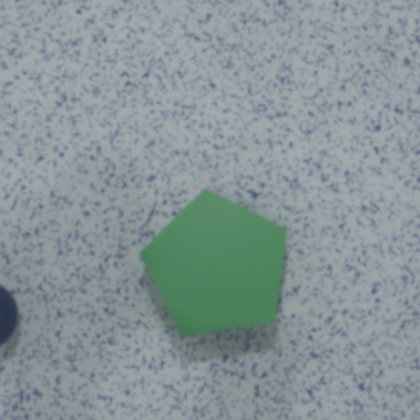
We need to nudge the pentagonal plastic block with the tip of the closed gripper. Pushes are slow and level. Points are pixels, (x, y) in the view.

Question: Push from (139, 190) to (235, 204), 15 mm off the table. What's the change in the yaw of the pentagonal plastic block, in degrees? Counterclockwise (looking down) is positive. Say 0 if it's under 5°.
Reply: -36
